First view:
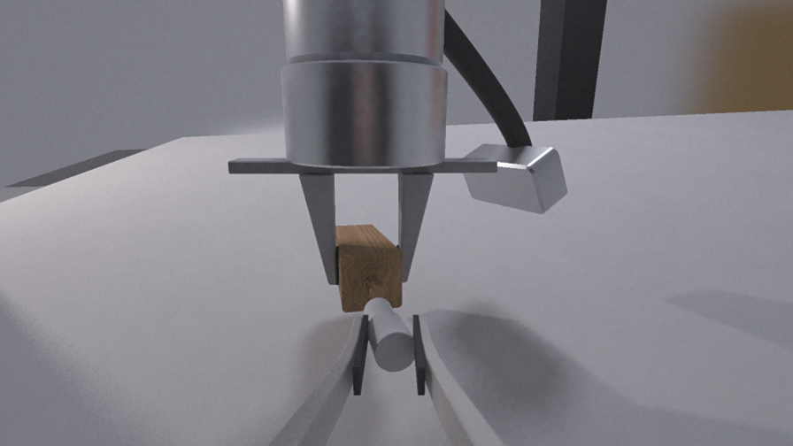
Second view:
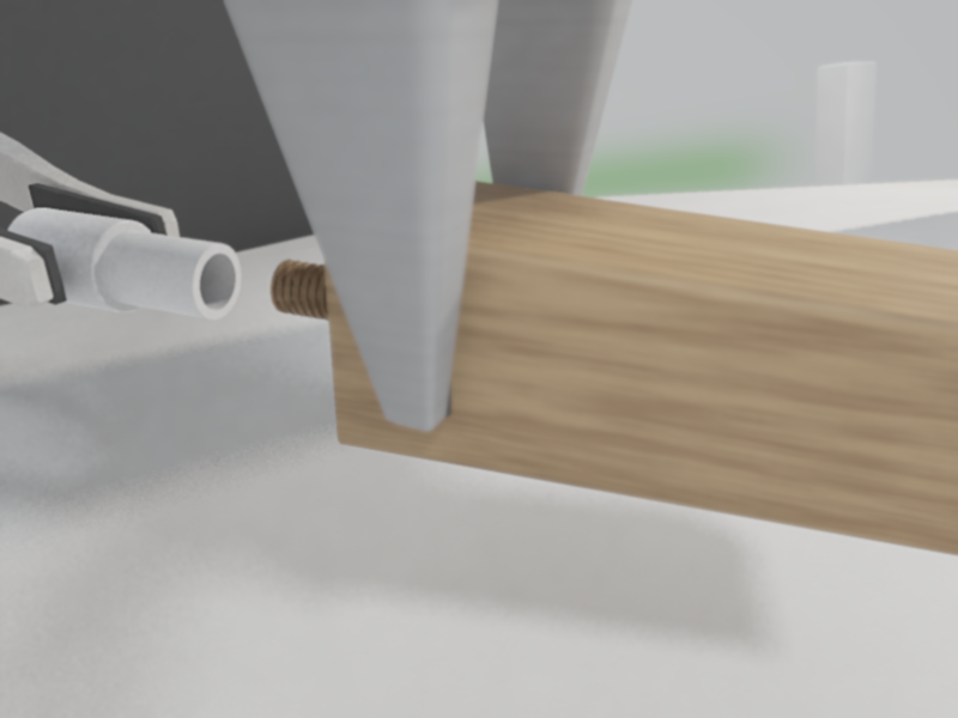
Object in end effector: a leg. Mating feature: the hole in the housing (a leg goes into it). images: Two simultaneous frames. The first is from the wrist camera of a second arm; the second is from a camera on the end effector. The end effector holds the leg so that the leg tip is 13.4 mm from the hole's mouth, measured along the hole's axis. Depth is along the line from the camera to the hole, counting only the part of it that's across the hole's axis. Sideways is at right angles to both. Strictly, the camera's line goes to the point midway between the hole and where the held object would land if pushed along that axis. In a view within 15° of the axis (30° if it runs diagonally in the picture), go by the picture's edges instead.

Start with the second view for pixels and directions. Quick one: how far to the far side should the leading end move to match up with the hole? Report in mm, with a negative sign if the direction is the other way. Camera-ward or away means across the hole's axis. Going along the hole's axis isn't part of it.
+3.5
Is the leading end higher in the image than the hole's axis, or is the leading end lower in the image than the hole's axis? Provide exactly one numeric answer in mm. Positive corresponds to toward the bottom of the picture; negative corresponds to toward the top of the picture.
-1.0
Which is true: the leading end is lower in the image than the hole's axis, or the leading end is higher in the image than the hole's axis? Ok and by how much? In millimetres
1.0 mm higher
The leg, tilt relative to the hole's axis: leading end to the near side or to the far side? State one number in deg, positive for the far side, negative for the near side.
0.0
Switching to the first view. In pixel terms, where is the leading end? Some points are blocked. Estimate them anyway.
(378, 292)
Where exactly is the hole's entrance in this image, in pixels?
(377, 310)
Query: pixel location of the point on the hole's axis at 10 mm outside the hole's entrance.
(373, 301)
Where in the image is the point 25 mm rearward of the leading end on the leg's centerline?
(369, 274)
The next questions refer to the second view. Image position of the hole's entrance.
(218, 281)
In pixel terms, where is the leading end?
(284, 285)
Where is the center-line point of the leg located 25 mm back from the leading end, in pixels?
(449, 312)
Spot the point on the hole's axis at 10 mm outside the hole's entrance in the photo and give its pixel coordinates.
(275, 291)
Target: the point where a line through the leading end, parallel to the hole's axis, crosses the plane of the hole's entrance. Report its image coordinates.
(204, 273)
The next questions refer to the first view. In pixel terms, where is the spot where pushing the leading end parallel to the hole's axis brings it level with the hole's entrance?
(384, 304)
